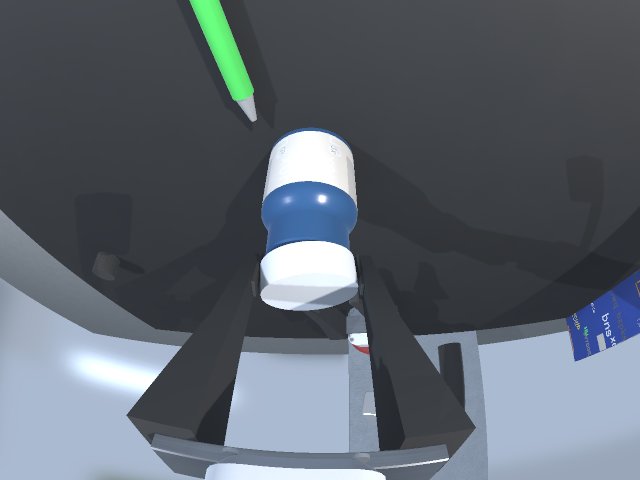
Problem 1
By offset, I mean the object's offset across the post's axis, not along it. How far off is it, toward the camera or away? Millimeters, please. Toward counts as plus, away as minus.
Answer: +2.3 mm

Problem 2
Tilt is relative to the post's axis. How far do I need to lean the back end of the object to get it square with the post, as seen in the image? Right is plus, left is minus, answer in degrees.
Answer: -6.2°

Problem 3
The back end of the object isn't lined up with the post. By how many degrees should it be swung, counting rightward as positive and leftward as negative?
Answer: -6.2°
